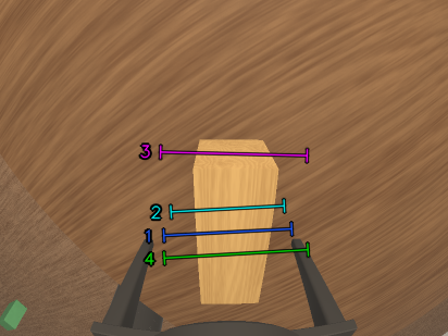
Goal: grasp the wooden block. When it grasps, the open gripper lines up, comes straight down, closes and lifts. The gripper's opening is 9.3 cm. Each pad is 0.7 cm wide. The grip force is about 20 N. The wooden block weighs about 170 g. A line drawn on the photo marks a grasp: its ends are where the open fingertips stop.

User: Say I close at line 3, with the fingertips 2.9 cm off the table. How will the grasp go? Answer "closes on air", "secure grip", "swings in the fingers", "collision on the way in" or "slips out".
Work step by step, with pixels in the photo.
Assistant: Open fingertips: (160, 152) and (307, 155)
Way in: clear.
The fingers overlap it by 2.3 cm from their tips.
Width at the pads: 4.5 cm
Once gripped, the pads press on it head-on.
Weight: about 170 g
Center of mass: (231, 228), 5.9 cm horizontally from the middle of where it's gripped
The pads can hold that.
Answer: secure grip
